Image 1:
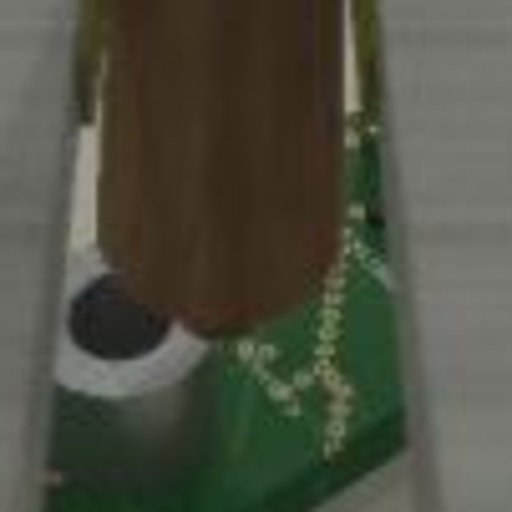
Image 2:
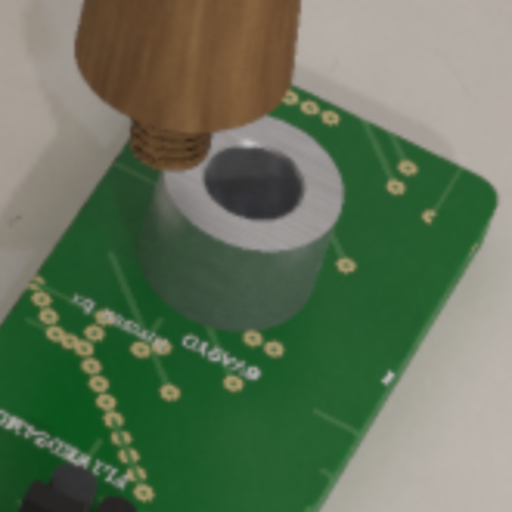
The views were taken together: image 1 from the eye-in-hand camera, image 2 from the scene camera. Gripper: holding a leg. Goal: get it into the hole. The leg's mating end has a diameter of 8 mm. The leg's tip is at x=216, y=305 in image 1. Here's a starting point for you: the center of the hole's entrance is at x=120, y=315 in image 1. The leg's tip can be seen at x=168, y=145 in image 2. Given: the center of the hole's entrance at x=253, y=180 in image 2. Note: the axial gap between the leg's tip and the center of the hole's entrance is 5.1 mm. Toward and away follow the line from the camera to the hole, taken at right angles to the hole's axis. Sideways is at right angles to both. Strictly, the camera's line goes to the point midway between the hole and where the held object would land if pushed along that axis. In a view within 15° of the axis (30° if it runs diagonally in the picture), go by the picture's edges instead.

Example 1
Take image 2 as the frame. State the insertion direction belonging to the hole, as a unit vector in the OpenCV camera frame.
[-0.08, 0.68, 0.73]
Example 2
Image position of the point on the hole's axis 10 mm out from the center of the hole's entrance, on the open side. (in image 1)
x=116, y=236
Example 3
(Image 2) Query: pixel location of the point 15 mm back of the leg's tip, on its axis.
x=187, y=33
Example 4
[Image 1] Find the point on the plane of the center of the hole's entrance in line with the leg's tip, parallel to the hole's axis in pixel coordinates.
x=216, y=345
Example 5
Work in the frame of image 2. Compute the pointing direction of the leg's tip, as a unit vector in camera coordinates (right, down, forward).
[-0.01, 0.75, 0.66]
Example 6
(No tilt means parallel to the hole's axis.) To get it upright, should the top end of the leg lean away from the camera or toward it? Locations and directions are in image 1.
away
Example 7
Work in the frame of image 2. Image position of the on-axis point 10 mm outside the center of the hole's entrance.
x=275, y=115
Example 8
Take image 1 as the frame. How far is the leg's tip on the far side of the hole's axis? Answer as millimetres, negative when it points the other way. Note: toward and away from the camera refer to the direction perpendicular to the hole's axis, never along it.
-4
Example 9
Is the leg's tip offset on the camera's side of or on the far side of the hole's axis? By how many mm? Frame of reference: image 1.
camera's side, 4 mm
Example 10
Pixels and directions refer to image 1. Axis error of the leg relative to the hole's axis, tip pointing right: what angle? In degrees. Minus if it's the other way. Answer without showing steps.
-1
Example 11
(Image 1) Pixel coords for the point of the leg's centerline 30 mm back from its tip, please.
x=223, y=72
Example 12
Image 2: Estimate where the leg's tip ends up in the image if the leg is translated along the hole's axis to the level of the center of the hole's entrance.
x=158, y=179
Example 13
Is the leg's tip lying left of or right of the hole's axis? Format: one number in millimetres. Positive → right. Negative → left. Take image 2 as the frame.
-9
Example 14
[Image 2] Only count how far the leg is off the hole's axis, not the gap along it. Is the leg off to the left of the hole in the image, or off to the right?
It's off to the left.
